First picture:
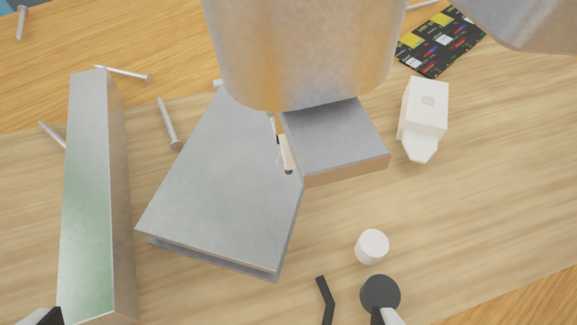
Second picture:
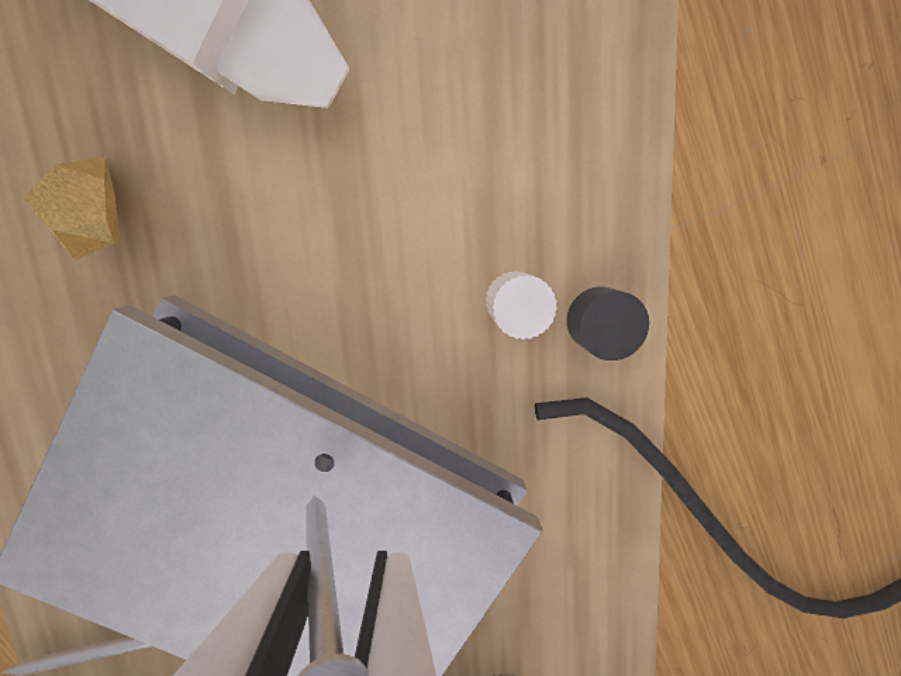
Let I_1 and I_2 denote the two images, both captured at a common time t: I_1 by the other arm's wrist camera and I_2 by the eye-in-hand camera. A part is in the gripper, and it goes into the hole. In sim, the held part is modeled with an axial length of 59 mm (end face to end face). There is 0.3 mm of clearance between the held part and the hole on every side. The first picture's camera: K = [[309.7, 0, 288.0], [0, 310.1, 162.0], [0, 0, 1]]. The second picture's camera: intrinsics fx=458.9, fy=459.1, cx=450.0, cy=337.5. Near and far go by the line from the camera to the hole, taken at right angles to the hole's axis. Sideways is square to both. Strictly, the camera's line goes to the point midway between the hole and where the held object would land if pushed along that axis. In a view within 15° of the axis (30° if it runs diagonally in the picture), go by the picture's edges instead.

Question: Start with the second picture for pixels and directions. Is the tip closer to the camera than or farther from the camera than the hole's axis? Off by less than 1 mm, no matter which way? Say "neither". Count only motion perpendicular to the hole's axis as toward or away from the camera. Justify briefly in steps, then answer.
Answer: The second picture: tip at (314, 496), hole at (324, 462)
The first picture: tip at (277, 166), hole at (288, 171)
Let g be the gap along the axis, d the offset away from the second picture's camera, and s the offset to the right in the second picture
s ≈ 1.2 mm
In the second picture it looks 8.1 mm out along the axis: 0.5 g + 0.87 d - 0.01 s = 8.1
In the first picture it looks -6.6 mm across the axis (right is positive): -0.99 d - 0.16 s = -6.6
Solving: g = 5.0 mm, d = 6.5 mm
So: farther
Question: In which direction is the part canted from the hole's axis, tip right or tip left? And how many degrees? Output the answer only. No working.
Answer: left, 11°
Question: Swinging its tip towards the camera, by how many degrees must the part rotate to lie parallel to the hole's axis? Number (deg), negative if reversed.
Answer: 12
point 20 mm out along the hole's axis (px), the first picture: (289, 152)
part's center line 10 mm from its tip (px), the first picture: (280, 160)
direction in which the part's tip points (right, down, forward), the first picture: [-0.18, 0.35, 0.92]
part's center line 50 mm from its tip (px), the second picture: (325, 644)
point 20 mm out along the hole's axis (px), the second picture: (303, 508)
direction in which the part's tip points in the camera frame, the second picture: [-0.31, -0.10, 0.95]
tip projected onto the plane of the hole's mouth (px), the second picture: (319, 486)
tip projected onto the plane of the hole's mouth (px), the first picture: (277, 171)
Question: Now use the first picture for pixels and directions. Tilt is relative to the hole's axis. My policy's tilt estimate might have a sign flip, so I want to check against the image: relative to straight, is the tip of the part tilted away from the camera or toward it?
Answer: The tip is tilted away from the camera.
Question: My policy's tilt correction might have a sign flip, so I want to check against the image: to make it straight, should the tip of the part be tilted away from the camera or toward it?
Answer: The tip should be tilted toward the camera.
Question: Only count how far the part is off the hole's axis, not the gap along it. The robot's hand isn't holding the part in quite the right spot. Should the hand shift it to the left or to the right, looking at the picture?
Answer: It should shift it to the right.
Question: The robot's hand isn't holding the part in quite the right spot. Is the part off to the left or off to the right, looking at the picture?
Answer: It's off to the left.
